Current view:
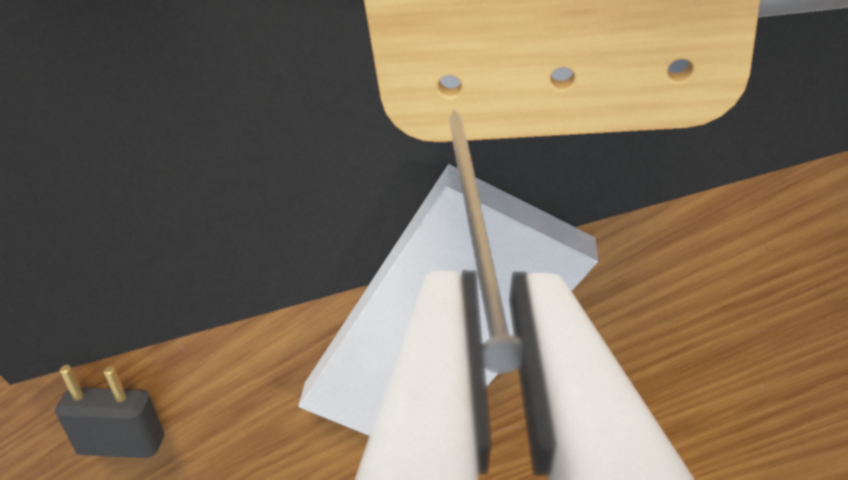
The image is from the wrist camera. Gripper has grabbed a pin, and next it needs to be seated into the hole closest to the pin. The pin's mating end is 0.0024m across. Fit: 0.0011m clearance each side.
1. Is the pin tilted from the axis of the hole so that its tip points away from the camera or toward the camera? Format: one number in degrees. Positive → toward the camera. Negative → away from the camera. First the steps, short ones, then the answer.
Tip at (453, 110)
50 mm back along its center line: (487, 276)
If it were straight, that would be at (430, 287)
The difference has a component of 16.2 px toward the camera
At about 5.68 px/mm, that's 16.2 / 5.68 = 2.9 mm
Its back end leans asin(2.9 / 50) = 3° that way, so its tip points away from the camera
Final answer: -3
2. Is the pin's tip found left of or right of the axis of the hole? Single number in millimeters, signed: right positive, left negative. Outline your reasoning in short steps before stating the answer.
Tip at (453, 110), hole at (449, 86)
Gap along the axis ≈ 9.5 mm
Pushed straight in, it lands at (456, 87)
Its miss has a component of 7.4 px right
Scale that way ≈ 5.14 px/mm
Offset = 7.4 / 5.14 = 1.4 mm
Final answer: 1.4
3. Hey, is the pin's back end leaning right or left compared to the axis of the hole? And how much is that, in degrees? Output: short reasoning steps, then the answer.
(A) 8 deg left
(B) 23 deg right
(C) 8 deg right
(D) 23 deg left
Tip at (453, 110)
50 mm back along its center line: (487, 276)
If it were straight, that would be at (430, 287)
The difference has a component of 54.6 px right
At about 7.48 px/mm, that's 54.6 / 7.48 = 7.3 mm
Its back end leans asin(7.3 / 50) = 8° that way, so its tip points left
Final answer: C
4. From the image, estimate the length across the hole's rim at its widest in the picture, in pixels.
24
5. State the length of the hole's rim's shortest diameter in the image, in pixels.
21
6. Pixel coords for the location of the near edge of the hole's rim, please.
(450, 76)
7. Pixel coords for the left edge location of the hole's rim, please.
(437, 85)
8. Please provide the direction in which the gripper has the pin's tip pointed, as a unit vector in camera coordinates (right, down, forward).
[-0.06, -0.58, 0.82]
